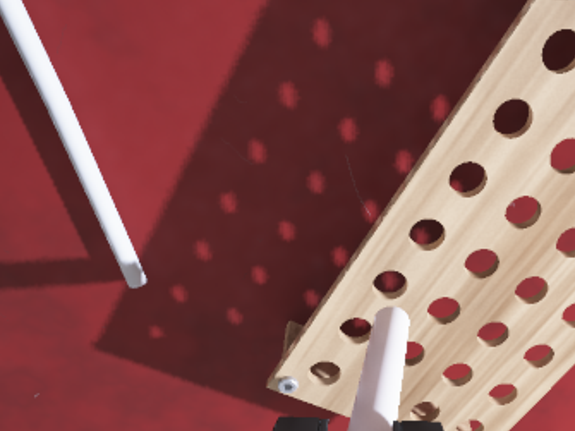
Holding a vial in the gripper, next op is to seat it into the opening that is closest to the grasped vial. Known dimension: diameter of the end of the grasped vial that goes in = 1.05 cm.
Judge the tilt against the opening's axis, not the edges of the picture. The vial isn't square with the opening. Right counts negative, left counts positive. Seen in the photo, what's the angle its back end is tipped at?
10°

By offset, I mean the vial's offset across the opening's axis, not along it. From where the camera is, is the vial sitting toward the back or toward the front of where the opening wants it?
back

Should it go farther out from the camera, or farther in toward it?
Farther in toward the camera, 4 mm.

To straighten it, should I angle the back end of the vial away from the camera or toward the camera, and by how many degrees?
Away from the camera, 6 degrees

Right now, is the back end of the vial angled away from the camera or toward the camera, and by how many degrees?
Toward the camera, 6 degrees
